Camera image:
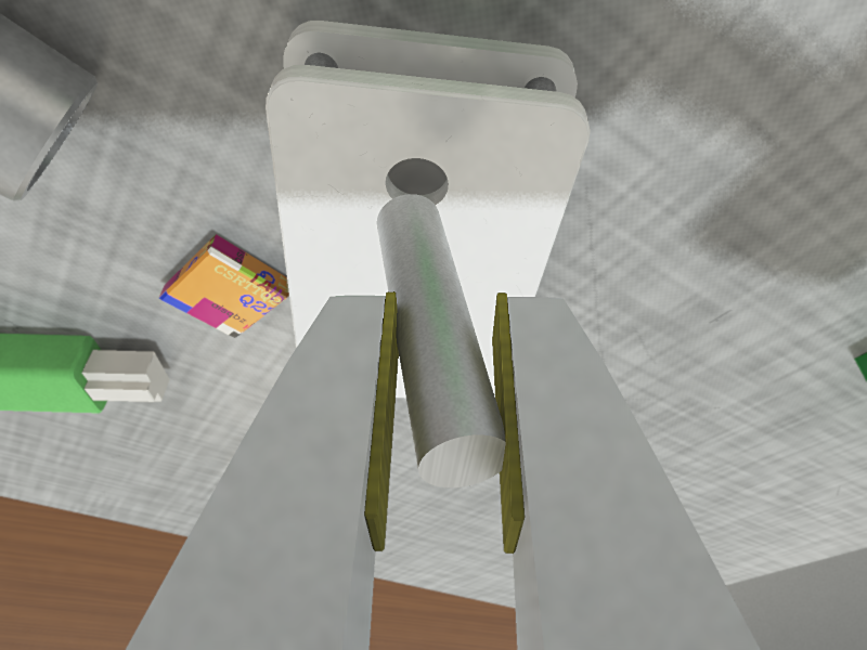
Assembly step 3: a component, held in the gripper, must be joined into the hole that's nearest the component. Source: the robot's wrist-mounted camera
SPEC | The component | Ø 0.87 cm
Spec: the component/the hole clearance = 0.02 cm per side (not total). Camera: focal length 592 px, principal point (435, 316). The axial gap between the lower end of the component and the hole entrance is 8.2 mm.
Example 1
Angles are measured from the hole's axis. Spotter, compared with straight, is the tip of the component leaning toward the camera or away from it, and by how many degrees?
Away from the camera, 6.0°
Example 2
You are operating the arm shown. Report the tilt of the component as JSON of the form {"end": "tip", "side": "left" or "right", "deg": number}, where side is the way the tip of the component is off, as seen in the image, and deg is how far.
{"end": "tip", "side": "left", "deg": 10.3}
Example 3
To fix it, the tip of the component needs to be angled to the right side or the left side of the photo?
It needs to be angled to the right side.
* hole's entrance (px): (416, 184)
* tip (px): (408, 221)
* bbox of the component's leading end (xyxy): [376, 194, 439, 246]
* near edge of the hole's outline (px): (418, 158)
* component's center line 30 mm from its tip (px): (449, 394)
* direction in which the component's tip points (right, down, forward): [-0.17, -0.69, 0.70]
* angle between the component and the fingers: 11.9°
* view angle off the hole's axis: 37.4°
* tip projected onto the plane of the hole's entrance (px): (411, 184)
